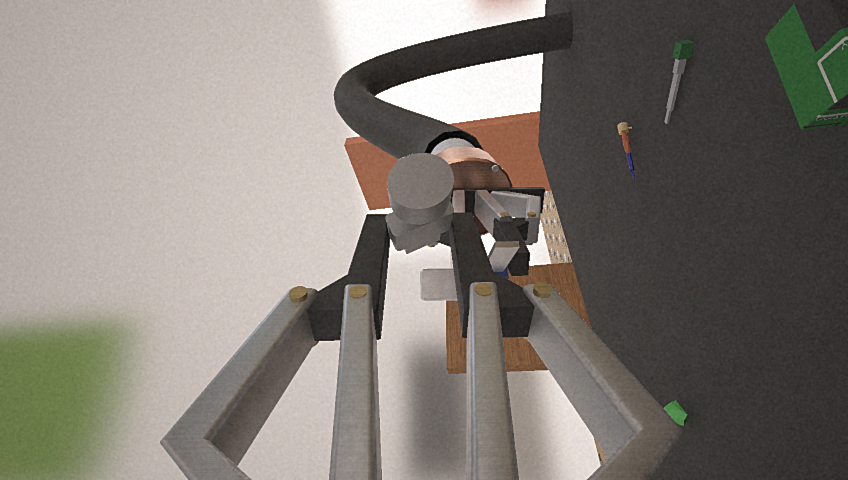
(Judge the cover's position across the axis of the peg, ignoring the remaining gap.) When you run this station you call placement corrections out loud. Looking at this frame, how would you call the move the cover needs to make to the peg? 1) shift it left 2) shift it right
2
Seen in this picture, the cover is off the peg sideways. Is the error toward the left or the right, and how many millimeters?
Toward the left, 32.7 mm
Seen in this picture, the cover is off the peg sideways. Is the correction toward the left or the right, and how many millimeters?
Toward the right, 32.7 mm
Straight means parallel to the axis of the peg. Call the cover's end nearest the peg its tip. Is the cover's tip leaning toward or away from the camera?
It's leaning away from the camera.
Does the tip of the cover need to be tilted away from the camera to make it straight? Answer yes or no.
no
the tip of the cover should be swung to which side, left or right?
right
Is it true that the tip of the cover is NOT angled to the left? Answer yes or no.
no
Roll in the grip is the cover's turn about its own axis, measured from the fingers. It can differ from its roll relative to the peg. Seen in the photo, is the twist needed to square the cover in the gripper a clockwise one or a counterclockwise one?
It's a clockwise twist.
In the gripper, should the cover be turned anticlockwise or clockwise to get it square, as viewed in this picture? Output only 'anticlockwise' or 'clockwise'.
clockwise
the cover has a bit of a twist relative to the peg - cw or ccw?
ccw
